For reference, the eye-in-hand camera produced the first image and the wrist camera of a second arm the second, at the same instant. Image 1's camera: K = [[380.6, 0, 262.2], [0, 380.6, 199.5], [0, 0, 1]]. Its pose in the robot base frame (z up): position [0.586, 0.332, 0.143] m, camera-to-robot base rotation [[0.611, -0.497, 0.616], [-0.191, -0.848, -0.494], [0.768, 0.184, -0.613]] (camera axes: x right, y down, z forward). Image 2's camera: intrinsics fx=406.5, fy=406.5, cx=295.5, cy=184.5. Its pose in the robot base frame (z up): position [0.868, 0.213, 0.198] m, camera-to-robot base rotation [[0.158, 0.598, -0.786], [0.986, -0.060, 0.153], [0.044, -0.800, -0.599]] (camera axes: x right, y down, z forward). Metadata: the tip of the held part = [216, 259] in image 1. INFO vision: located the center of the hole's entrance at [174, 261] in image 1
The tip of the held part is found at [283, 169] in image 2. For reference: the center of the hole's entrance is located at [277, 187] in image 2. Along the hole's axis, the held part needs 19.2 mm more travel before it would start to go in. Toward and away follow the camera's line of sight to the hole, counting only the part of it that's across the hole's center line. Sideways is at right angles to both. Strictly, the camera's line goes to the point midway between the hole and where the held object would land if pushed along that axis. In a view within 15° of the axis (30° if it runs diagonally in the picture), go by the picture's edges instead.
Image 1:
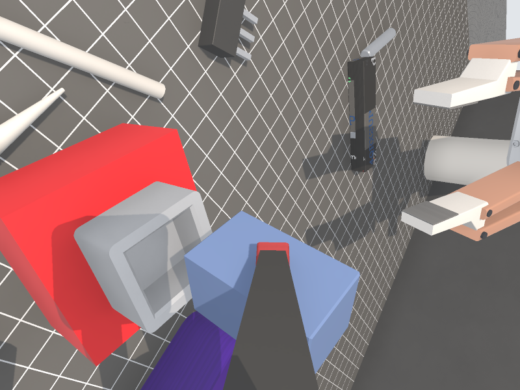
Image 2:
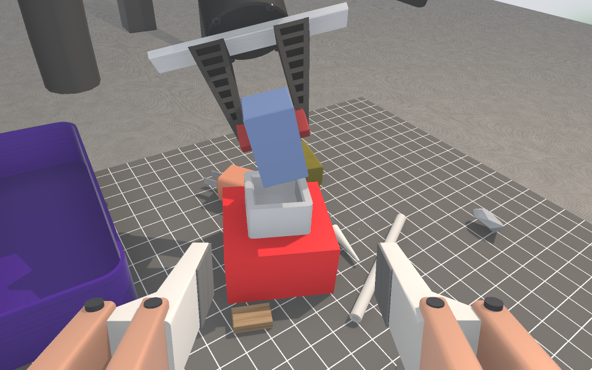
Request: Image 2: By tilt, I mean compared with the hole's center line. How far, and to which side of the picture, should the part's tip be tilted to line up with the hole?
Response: 13° to the left
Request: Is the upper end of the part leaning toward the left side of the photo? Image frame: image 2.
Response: Yes
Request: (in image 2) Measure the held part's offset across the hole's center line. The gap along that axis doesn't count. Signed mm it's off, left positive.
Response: -4 mm
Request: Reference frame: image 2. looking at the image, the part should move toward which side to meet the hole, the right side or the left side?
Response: the left side
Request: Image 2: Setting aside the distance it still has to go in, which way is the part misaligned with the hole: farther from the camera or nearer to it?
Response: Nearer
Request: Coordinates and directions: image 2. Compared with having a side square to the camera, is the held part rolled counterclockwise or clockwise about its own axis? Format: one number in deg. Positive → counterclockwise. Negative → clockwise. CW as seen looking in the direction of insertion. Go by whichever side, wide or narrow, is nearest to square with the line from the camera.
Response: -1
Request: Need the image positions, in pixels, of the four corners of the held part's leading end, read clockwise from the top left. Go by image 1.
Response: [184, 255], [239, 212], [242, 262], [194, 306]
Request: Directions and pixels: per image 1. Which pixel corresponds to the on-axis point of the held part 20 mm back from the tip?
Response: [258, 285]
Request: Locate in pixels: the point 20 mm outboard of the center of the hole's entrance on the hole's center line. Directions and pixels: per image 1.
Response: [208, 276]
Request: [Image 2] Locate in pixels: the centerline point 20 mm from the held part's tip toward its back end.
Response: [276, 144]
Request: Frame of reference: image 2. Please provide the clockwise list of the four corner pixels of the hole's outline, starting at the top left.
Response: [252, 175], [295, 173], [303, 200], [256, 203]
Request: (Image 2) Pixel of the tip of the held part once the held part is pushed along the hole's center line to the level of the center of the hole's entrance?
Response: [282, 193]
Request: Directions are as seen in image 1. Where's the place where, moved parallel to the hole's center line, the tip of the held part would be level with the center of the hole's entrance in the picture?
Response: [183, 245]
